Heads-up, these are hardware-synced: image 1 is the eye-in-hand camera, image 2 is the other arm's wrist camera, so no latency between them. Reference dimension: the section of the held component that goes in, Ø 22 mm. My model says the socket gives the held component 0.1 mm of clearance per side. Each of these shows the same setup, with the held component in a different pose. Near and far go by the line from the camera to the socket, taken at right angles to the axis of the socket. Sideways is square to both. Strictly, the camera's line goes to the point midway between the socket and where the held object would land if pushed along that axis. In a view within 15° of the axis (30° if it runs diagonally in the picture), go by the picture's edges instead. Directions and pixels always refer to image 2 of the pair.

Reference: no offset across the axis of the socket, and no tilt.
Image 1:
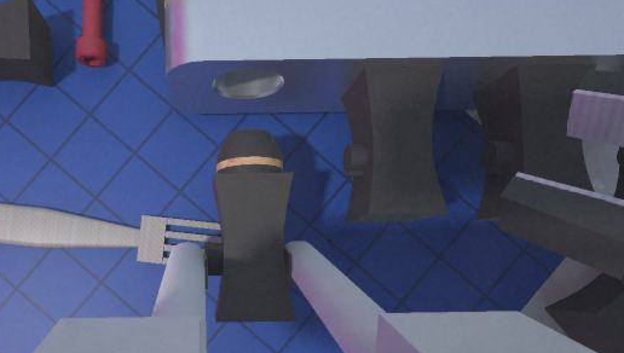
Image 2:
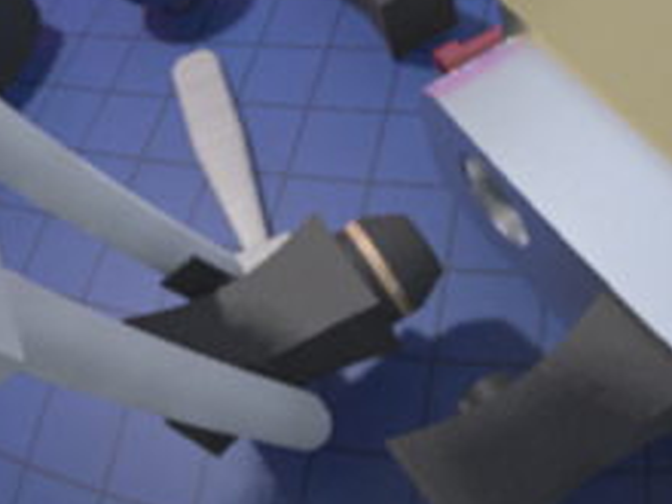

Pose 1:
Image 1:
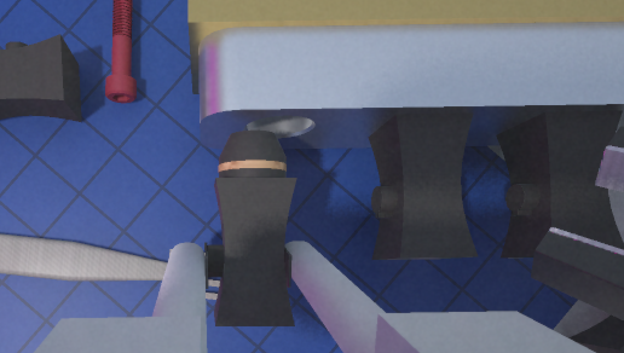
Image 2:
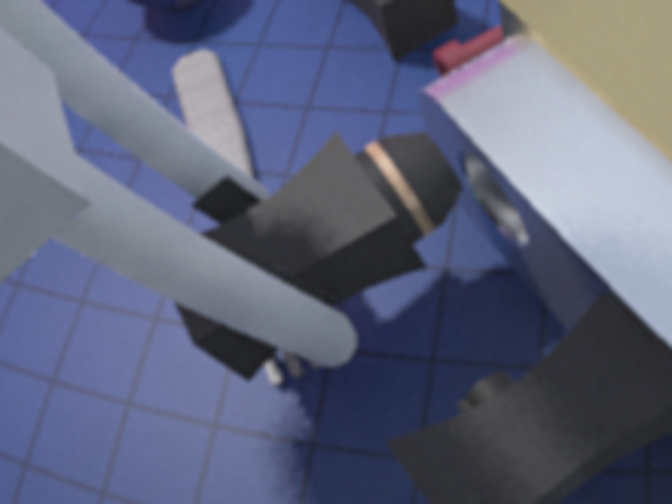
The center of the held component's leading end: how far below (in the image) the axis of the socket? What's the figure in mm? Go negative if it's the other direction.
-12

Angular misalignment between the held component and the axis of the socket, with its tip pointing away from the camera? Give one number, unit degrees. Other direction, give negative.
-5

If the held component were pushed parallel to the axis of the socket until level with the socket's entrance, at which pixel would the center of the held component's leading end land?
[460, 149]

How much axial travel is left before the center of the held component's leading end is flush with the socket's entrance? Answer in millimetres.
5 mm

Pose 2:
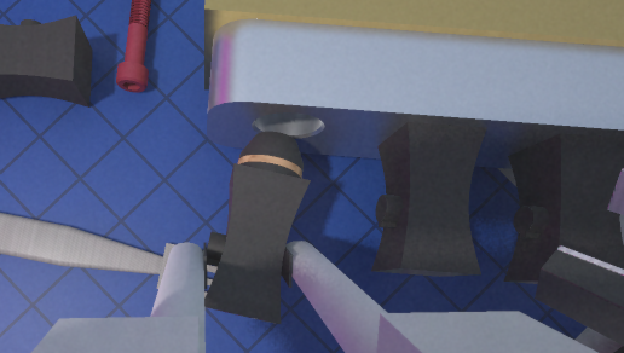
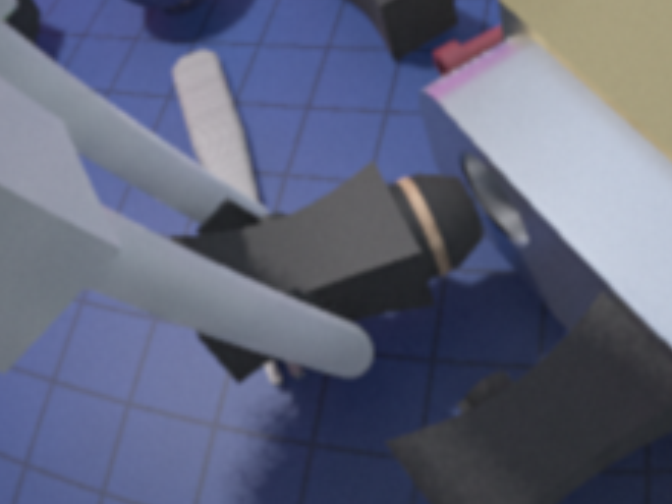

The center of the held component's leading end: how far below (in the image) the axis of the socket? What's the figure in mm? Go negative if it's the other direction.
-1

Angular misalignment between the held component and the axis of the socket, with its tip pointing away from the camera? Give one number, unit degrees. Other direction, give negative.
-2

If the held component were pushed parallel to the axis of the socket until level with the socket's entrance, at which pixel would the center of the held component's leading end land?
[484, 197]

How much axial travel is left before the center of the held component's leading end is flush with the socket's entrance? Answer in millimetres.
4 mm

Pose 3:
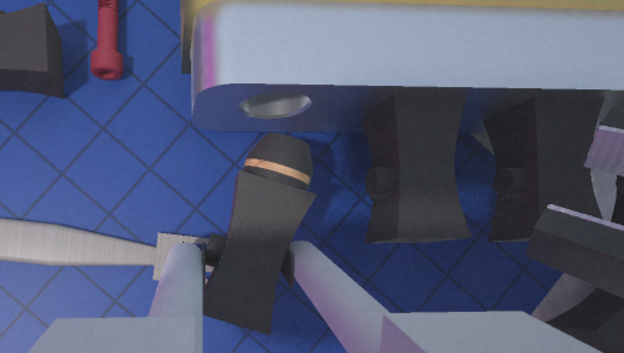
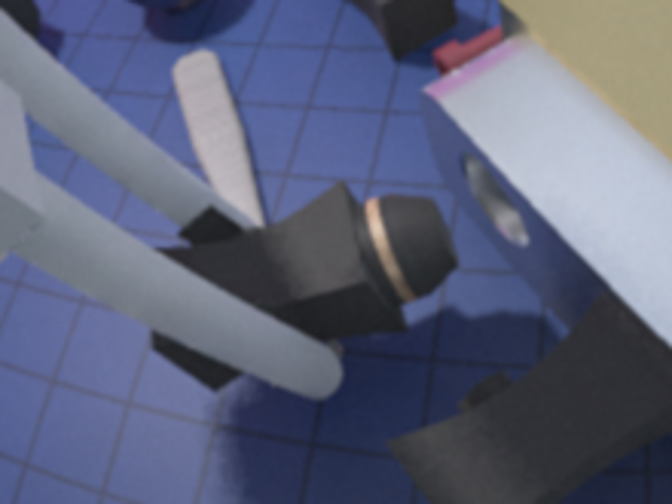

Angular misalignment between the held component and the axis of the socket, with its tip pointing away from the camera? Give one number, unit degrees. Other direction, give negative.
-16

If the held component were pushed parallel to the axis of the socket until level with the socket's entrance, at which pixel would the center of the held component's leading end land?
[498, 197]

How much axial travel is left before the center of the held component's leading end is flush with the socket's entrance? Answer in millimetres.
13 mm

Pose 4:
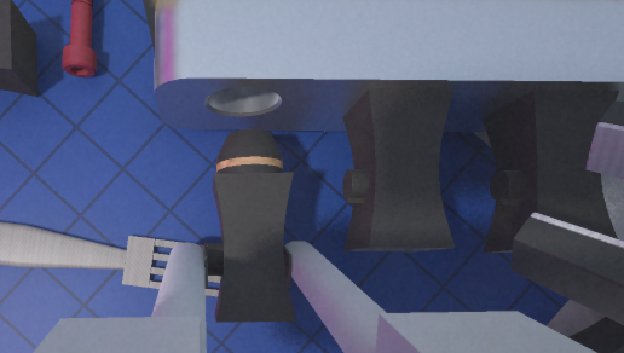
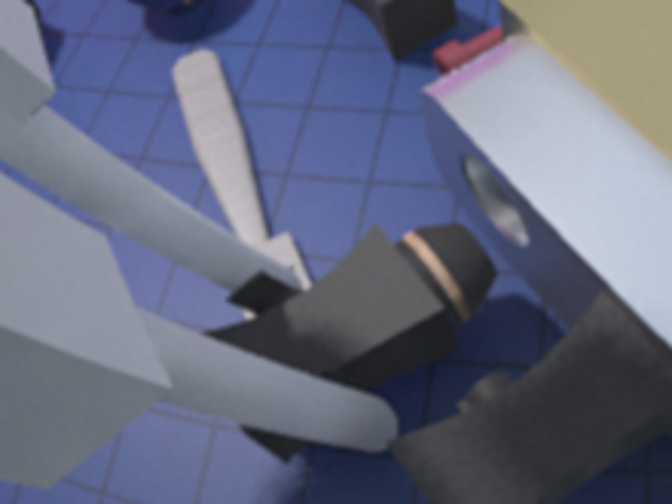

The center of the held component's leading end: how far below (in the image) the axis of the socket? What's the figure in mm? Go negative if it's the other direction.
+7

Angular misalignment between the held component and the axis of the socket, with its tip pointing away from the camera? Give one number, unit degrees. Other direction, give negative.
+1

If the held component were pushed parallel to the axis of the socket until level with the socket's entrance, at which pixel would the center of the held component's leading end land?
[504, 231]

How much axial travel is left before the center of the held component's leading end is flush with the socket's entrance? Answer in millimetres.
7 mm

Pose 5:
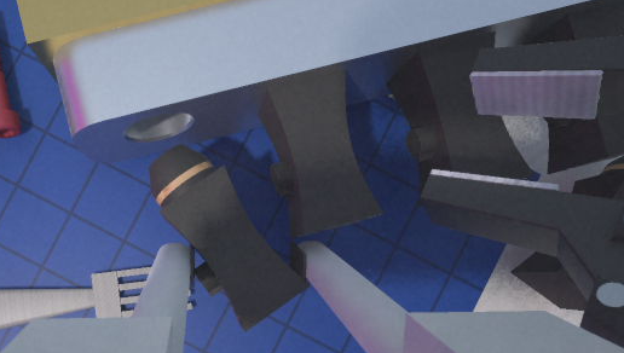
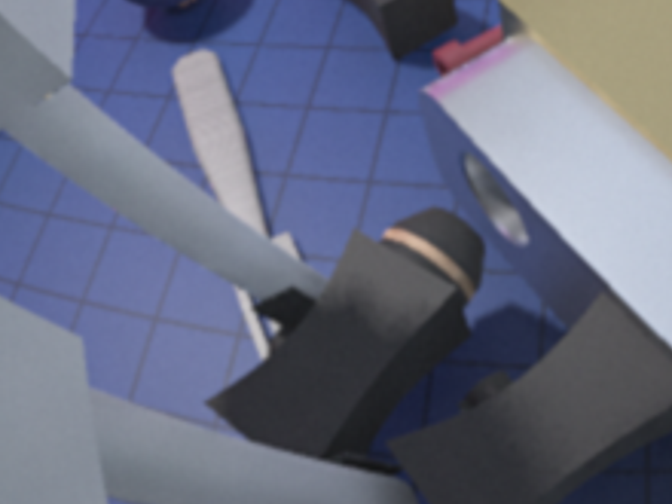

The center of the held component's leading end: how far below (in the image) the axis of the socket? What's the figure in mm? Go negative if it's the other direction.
+1

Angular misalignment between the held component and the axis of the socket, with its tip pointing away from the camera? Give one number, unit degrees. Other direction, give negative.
+11

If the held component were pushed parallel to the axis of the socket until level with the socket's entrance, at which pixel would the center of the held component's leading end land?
[493, 206]

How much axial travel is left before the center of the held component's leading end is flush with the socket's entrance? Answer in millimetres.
9 mm
